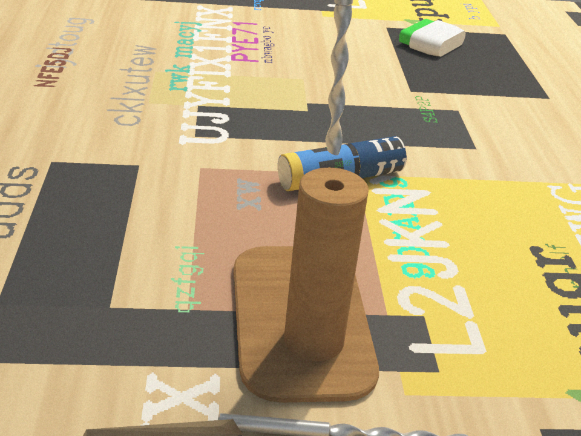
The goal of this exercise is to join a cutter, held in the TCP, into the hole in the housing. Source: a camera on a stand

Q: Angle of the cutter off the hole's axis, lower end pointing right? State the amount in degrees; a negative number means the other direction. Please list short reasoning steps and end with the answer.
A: Lower end at (333, 152)
30 mm back along its center line: (341, 30)
If it were straight, that would be at (347, 35)
The difference has a component of 6.7 px left
At about 4.48 px/mm, that's 6.7 / 4.48 = 1.5 mm
Its top leans asin(1.5 / 30) = 3° that way, so its lower end points right
Final answer: 3

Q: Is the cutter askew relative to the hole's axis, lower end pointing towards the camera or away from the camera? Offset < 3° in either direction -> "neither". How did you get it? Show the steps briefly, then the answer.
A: If it were straight, the cutter would be seen about 60° from end-on
It's seen about 65° from end-on
Its top leans 65 - 60 = 5° away from the camera, so its lower end points towards the camera
Final answer: towards

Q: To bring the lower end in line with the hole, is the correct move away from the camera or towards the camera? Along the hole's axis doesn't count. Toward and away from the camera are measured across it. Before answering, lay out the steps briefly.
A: Lower end at (333, 152), hole at (334, 185)
Gap along the axis ≈ 11.6 mm
Pushed straight in, it lands at (328, 192)
Its miss has a component of 7.7 px towards the camera
Scale that way ≈ 2.12 px/mm
Offset = 7.7 / 2.12 = 3.6 mm
Final answer: away

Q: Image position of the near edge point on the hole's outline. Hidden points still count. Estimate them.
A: (333, 190)

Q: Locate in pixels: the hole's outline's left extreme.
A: (324, 183)

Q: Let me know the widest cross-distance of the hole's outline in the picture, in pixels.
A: 19 px

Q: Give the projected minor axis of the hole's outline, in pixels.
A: 10 px

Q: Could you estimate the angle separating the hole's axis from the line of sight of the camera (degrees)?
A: 58°

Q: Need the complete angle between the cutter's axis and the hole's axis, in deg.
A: 6°

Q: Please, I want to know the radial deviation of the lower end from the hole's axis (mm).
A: 3.9 mm
